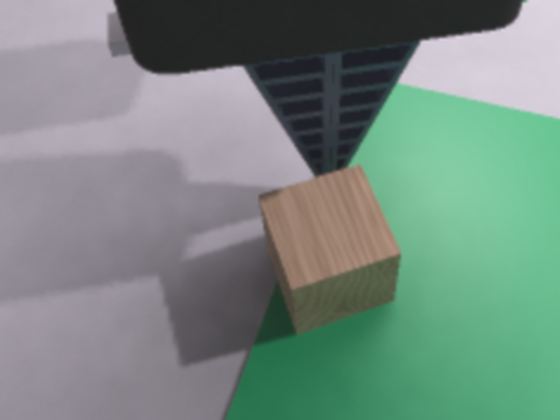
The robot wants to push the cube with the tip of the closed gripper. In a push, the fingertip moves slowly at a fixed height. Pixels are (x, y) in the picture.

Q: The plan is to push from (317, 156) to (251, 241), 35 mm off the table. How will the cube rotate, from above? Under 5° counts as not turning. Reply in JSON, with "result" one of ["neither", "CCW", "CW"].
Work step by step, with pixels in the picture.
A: In the picture, it goes mostly down.
The center of mass is at (328, 249). Projected to the push's height, it's at (328, 231).
The push's line passes left of the center of mass.
Pushing down, left of the center of mass, turns it counterclockwise.
Answer: {"result": "CCW"}
